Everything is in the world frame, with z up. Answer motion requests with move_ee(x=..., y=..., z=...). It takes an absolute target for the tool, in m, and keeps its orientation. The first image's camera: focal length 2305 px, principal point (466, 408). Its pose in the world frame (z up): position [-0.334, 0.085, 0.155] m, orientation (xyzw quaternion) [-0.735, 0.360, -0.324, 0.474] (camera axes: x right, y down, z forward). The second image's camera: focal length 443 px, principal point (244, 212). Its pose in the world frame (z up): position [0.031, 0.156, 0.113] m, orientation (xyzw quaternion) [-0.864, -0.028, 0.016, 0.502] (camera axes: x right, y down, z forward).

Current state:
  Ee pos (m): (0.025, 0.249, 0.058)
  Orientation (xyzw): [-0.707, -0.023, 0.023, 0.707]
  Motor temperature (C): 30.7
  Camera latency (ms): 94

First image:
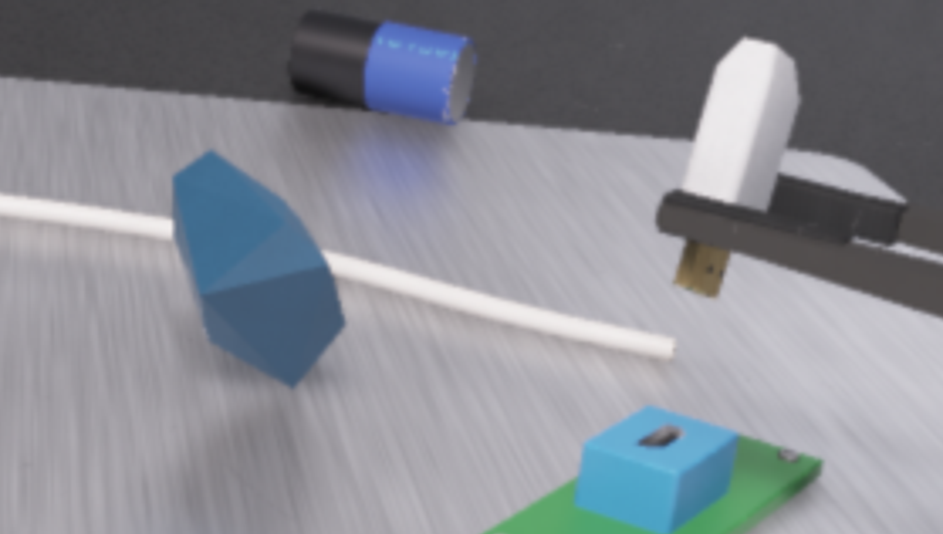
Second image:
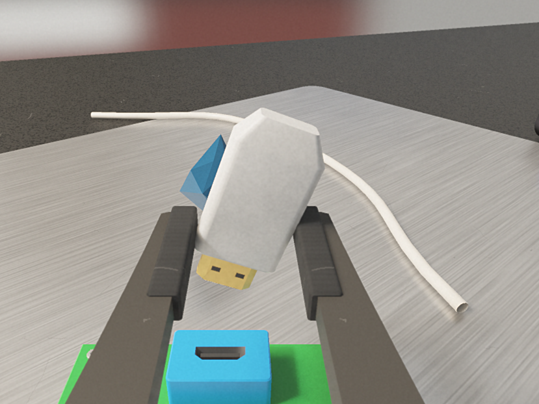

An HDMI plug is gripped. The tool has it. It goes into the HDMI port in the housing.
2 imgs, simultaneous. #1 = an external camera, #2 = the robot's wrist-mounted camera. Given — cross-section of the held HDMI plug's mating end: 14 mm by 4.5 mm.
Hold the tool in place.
move_ee(x=0.025, y=0.249, z=0.058)
